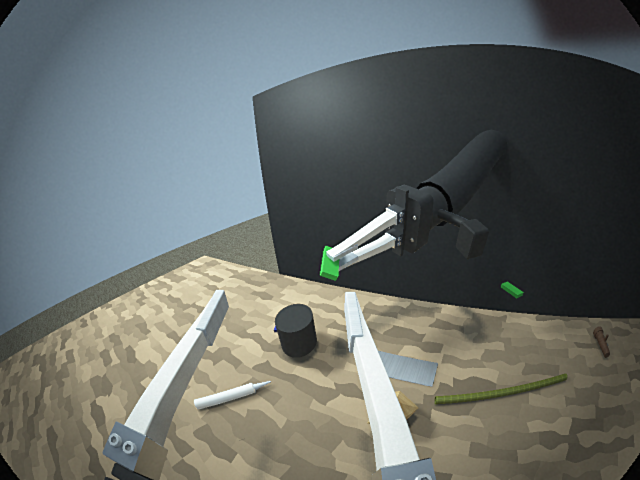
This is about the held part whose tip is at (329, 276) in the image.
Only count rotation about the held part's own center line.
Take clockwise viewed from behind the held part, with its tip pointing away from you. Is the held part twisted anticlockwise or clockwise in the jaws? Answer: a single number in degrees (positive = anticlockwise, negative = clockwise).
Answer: +27.1
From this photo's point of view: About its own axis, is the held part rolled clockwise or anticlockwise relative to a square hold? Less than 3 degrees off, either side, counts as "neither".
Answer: Clockwise
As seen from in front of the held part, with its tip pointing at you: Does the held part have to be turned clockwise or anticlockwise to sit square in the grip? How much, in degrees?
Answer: Anticlockwise, 27.1 degrees
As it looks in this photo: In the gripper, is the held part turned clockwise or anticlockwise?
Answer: Clockwise
